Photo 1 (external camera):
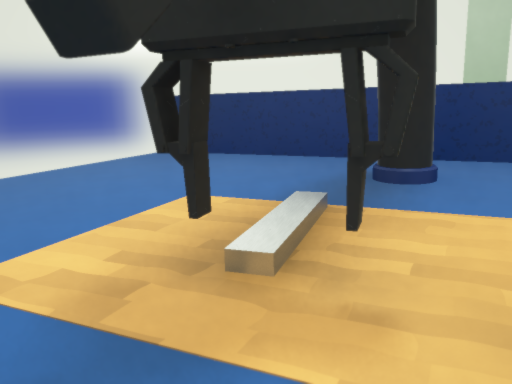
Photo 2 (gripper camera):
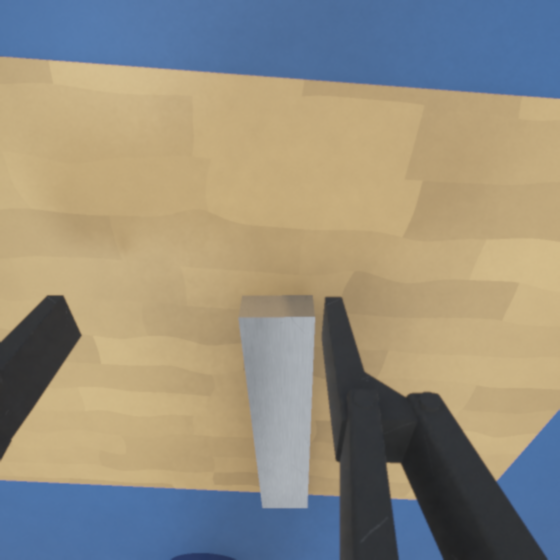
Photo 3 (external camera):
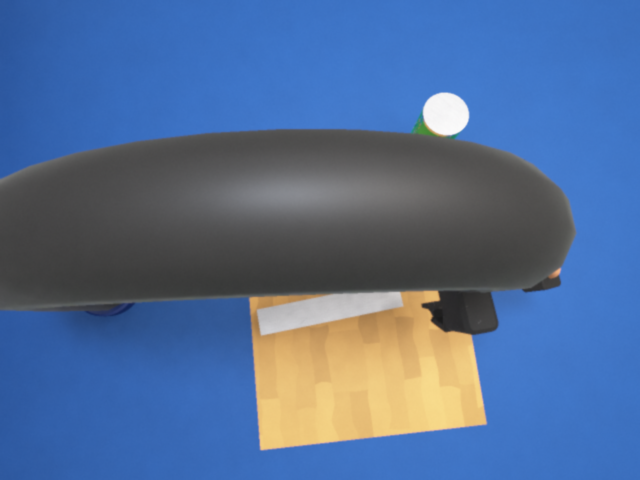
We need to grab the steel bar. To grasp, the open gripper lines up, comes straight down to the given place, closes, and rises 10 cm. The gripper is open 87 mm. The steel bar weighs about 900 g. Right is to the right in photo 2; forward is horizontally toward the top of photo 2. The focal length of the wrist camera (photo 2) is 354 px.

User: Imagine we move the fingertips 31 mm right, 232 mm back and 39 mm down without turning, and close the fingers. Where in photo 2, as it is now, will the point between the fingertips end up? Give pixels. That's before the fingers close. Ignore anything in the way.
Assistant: [283, 498]

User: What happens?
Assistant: It swings in the fingers, since they grip too far from its center of mass.
